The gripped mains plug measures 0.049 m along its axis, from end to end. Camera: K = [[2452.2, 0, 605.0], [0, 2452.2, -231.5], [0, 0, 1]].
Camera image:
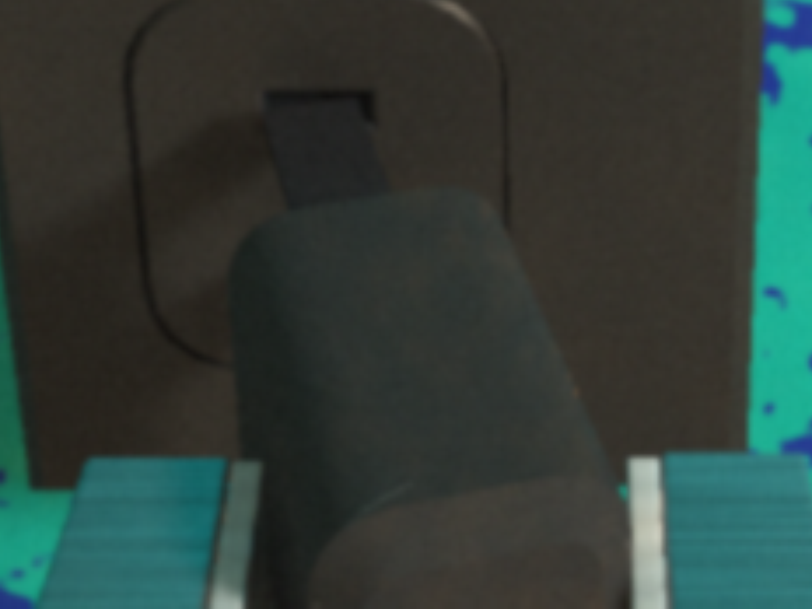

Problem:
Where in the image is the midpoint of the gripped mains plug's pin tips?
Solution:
[313, 191]
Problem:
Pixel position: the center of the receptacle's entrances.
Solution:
[320, 188]
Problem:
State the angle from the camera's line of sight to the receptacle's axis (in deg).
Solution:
36°
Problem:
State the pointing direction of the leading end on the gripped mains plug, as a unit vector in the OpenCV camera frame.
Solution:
[-0.28, -0.39, 0.88]
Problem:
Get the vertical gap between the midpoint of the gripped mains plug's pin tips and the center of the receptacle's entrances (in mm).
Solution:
2.1 mm
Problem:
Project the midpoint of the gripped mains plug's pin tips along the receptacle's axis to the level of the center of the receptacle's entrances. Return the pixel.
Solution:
[316, 173]
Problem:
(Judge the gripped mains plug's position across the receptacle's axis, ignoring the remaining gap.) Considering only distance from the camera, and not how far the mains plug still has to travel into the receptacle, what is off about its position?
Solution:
It is too close to the camera
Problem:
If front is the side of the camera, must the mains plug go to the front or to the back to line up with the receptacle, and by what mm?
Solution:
To the back, 1.2 mm.
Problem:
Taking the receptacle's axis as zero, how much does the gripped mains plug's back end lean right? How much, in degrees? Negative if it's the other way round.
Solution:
15
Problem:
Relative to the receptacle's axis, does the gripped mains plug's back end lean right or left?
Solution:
Right
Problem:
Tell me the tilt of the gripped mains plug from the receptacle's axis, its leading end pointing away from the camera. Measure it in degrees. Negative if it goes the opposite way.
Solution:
5
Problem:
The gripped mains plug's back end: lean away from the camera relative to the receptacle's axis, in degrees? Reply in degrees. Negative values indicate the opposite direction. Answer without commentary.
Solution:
-5
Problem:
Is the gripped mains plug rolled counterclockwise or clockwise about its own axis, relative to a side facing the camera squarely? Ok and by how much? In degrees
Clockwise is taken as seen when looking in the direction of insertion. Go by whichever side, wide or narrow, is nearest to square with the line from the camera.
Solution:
Clockwise, 12°
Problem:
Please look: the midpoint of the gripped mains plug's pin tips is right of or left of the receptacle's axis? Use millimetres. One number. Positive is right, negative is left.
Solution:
-0.5
